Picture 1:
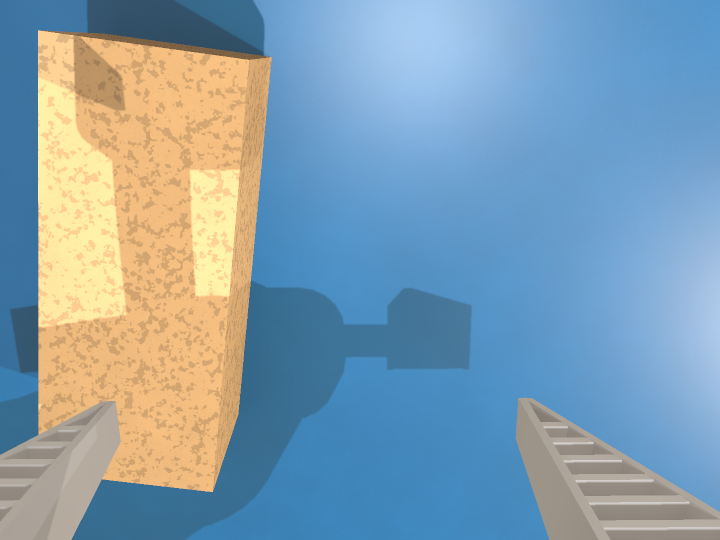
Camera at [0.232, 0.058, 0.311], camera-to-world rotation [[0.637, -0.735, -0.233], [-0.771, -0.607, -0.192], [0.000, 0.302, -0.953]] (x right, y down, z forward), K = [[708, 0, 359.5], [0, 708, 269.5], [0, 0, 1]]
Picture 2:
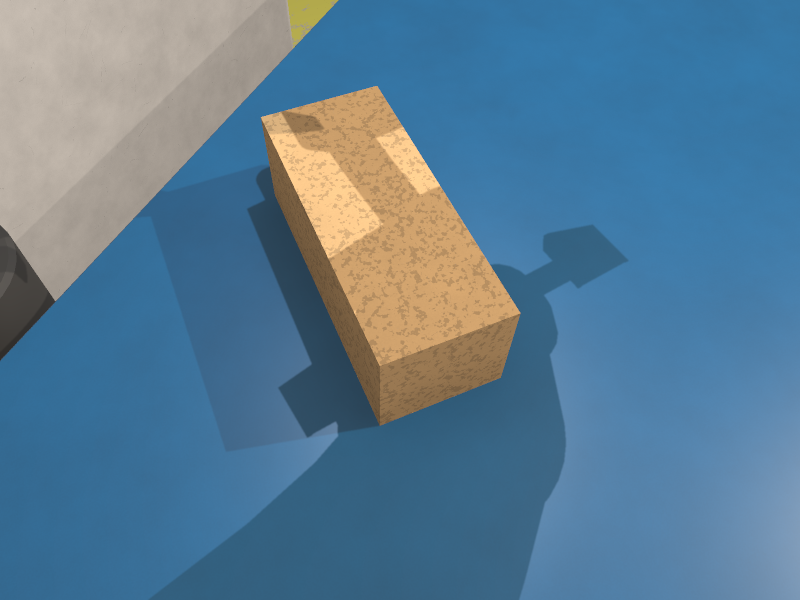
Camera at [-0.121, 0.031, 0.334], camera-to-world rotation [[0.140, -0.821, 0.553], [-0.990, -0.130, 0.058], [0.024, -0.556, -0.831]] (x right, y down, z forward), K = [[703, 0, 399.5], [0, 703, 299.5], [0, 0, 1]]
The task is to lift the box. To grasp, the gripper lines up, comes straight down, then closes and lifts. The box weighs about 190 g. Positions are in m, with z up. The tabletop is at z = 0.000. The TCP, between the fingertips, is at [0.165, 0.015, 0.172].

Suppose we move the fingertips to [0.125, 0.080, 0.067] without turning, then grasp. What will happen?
The fingers miss it, and close on air.

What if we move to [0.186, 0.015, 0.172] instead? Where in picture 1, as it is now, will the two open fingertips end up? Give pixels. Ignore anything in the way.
[173, 353] and [585, 350]

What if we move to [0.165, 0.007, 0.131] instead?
[191, 363] and [507, 361]

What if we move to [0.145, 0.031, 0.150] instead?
[51, 397] and [399, 394]

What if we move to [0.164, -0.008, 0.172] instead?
[199, 483] and [586, 480]
